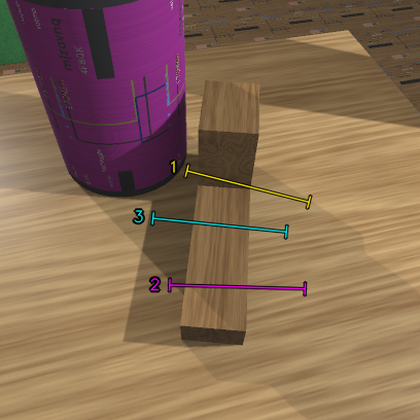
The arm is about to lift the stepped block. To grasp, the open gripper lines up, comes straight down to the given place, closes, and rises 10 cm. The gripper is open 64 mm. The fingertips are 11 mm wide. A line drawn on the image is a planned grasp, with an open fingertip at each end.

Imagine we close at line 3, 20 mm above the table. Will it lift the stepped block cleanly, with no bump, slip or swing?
No.
